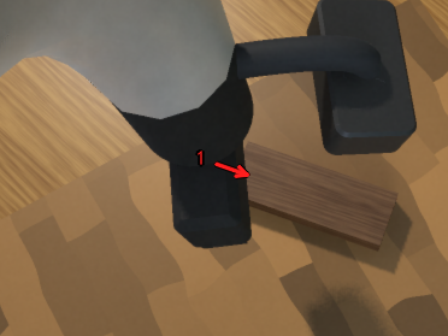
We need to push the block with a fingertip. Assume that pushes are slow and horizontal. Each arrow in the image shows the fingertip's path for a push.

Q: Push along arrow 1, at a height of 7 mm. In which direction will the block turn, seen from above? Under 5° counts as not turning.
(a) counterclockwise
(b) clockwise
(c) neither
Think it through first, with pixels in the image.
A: The push goes from [216, 164] to [246, 174].
In the image, it goes mostly right.
The center of mass is at [313, 196].
The push's line passes through the center of mass.
Pushing right, through the center of mass, slides it with almost no turn.
Answer: c
